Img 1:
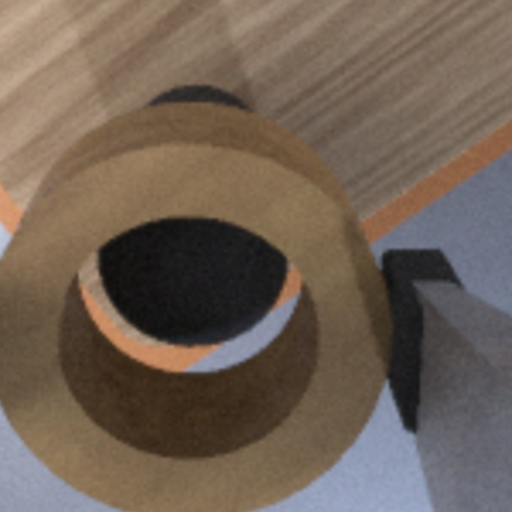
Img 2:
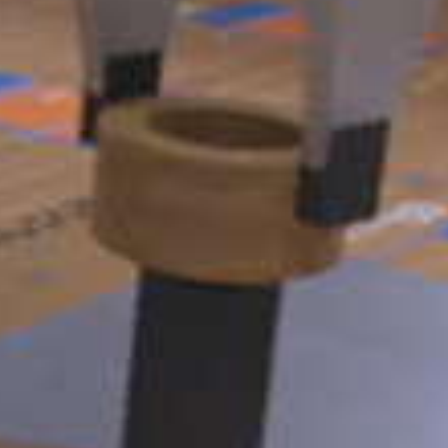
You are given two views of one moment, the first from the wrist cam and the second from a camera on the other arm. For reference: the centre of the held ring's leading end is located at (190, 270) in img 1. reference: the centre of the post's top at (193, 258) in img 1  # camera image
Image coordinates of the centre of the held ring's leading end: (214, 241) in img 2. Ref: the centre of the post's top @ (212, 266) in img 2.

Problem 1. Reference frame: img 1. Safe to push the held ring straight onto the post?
Yes. It's lined up and straight, so slide it straight on.
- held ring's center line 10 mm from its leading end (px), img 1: (189, 308)
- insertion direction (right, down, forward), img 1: [0.00, -0.22, 0.97]
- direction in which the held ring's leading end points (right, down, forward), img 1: [0.00, -0.22, 0.97]
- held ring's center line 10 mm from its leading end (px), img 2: (222, 176)
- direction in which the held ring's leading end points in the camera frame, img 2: [-0.06, 0.95, 0.31]
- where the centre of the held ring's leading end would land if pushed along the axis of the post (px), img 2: (211, 266)
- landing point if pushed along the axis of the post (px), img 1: (191, 256)
